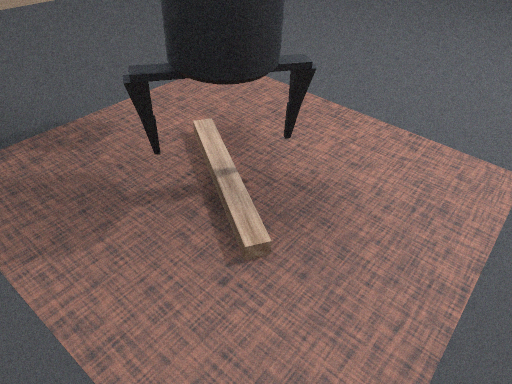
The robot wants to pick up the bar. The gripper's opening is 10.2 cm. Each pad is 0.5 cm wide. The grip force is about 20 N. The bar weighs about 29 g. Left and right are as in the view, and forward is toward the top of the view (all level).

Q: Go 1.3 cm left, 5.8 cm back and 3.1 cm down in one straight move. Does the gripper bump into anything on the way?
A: No.
